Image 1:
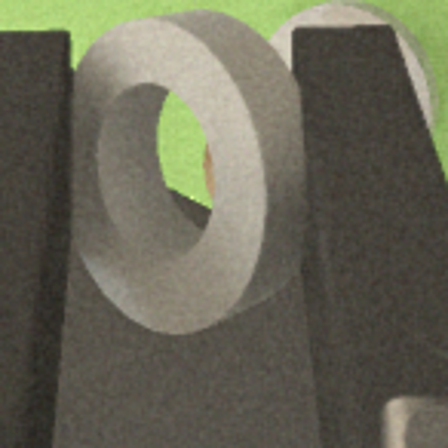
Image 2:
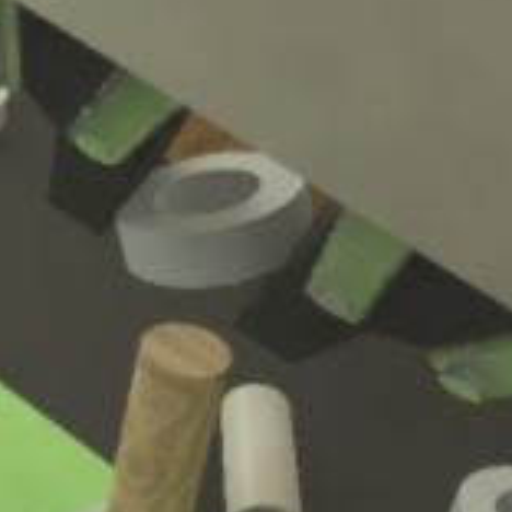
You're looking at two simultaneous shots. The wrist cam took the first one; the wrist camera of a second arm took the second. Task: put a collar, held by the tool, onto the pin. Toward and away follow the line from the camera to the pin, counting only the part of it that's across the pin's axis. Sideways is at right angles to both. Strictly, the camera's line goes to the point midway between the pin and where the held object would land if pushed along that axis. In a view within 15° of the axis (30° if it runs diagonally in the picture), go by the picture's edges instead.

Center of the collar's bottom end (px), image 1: x=213, y=151
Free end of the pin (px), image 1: x=258, y=169
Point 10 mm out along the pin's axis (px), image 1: x=229, y=194
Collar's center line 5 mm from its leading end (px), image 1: x=176, y=162
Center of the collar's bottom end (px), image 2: x=218, y=245
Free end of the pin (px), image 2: x=185, y=349
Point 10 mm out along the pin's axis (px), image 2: x=199, y=290
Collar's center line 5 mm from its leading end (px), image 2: x=211, y=211
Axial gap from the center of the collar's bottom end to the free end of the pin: 14.8 mm
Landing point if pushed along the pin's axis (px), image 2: x=197, y=333
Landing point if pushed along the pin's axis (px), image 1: x=257, y=120
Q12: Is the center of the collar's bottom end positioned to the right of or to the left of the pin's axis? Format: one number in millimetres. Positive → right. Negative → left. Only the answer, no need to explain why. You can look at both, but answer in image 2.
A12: 1.0
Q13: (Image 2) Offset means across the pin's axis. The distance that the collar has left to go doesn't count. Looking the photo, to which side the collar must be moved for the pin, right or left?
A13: Left
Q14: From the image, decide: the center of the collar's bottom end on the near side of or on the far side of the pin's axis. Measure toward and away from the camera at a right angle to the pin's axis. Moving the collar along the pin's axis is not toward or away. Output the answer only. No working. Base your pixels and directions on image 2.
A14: Far side
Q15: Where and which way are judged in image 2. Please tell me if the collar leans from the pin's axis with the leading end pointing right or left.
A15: Right
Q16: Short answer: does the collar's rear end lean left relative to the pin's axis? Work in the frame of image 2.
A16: Yes
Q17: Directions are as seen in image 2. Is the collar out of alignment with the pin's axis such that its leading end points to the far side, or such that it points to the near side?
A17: Near side
